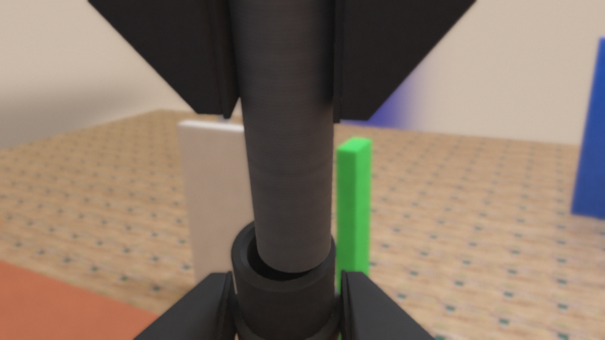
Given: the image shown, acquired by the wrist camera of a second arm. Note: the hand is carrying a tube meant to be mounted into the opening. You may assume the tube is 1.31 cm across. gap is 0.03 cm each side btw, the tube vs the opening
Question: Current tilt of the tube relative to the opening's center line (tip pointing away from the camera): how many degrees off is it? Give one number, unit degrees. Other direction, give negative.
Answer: 0
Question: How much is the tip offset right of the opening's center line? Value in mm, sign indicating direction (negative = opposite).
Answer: +2.0
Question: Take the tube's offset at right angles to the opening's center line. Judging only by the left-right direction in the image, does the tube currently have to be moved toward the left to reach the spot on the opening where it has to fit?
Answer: Yes
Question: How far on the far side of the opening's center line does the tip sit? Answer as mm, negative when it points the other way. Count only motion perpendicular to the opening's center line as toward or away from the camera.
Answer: -1.0
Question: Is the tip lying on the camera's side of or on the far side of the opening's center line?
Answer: Camera's side
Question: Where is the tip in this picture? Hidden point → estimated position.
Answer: (294, 243)
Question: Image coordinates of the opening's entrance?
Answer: (283, 247)
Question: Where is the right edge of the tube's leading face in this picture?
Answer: (330, 241)
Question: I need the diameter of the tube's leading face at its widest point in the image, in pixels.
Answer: 73 px
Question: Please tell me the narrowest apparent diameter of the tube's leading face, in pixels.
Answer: 55 px
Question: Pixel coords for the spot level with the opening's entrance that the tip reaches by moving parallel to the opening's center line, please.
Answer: (294, 250)
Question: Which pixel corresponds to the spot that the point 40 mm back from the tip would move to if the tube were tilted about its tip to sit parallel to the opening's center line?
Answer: (284, 23)
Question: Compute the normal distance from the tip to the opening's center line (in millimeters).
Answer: 2.2 mm
